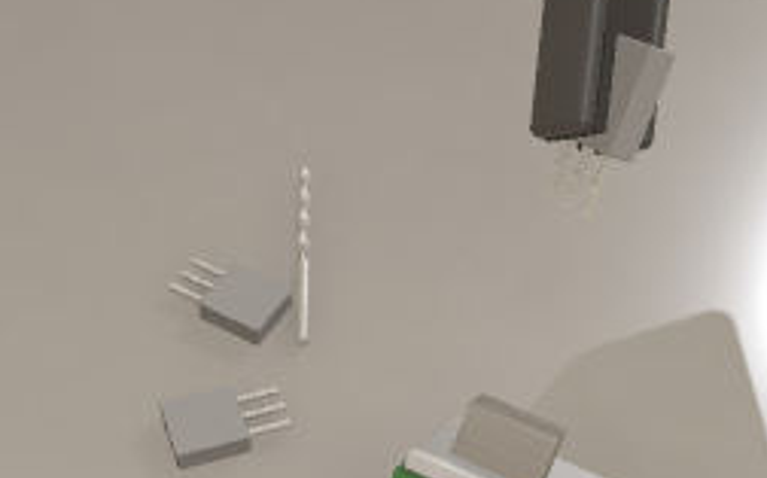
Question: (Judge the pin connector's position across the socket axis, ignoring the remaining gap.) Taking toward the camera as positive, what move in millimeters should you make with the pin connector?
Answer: -10 mm
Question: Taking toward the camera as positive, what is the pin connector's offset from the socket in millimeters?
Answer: 10 mm
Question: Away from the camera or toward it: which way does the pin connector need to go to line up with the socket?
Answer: away
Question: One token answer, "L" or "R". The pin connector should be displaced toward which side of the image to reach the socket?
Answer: R
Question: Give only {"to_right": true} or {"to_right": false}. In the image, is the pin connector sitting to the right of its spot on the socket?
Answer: {"to_right": false}
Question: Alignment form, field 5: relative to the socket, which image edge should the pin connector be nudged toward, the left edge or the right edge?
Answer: Right edge
